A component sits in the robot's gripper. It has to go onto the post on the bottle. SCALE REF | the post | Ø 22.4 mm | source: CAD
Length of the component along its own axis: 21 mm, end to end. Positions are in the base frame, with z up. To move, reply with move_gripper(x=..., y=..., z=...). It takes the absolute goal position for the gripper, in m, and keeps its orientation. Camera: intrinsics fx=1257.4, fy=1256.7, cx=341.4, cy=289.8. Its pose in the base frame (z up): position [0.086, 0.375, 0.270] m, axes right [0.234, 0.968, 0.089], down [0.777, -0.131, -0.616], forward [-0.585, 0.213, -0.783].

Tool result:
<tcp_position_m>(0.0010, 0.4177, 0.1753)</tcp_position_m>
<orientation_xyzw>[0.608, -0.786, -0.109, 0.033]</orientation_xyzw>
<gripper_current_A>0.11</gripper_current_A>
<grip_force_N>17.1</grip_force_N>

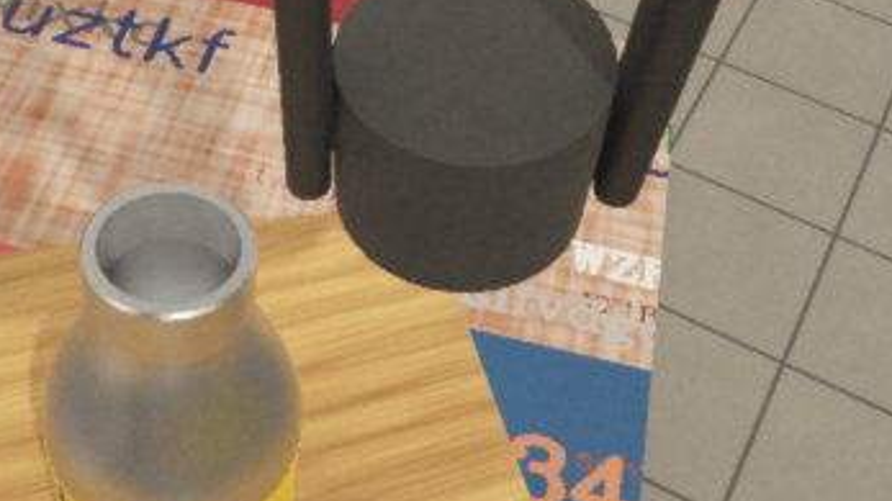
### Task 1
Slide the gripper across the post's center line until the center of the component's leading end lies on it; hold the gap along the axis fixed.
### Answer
move_gripper(x=-0.0145, y=0.3878, z=0.1753)
